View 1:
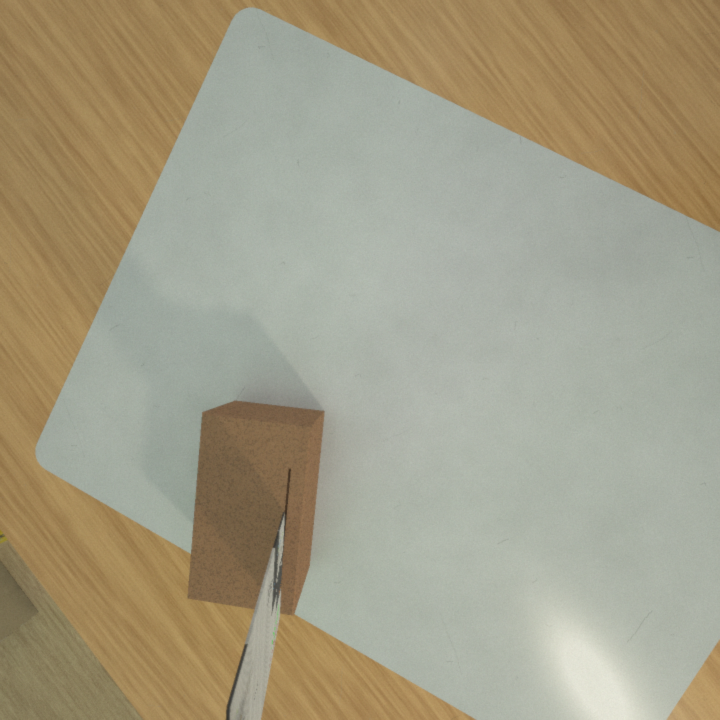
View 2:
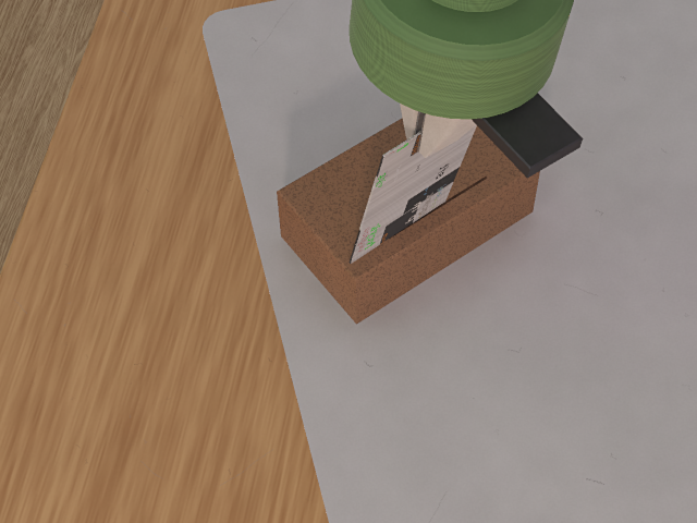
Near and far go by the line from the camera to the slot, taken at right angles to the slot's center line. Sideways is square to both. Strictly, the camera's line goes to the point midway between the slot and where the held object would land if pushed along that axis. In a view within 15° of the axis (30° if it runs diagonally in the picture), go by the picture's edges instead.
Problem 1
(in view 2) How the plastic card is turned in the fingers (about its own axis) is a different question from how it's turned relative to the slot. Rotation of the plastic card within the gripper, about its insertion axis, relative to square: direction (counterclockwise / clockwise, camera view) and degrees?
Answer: counterclockwise, 3°
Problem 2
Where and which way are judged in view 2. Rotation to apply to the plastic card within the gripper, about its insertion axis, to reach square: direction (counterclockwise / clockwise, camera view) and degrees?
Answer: clockwise, 3°
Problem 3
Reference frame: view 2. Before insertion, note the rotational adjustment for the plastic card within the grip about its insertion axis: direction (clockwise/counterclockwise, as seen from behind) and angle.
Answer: Clockwise, 3°
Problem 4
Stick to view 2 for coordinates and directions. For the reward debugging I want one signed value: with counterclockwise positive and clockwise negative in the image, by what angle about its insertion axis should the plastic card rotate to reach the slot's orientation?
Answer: -3°
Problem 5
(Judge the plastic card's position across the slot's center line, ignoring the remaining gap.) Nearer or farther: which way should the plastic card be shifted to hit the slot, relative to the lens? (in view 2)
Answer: Farther
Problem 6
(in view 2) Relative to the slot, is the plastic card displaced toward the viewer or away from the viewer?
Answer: Toward the viewer
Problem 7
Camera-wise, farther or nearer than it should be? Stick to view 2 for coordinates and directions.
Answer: Nearer
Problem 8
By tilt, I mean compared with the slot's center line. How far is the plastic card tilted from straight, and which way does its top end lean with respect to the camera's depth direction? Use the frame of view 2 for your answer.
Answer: 5 degrees, top end toward the camera
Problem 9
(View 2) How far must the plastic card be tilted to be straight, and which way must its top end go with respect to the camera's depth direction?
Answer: 5 degrees, top end away from the camera
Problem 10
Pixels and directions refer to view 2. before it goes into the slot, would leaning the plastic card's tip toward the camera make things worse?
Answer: no
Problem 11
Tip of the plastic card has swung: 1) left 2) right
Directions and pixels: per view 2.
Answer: 1
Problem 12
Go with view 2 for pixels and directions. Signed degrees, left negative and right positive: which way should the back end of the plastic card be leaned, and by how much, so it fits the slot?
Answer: -9°
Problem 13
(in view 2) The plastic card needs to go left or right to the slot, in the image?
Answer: Right
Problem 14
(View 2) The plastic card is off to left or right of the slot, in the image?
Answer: Left
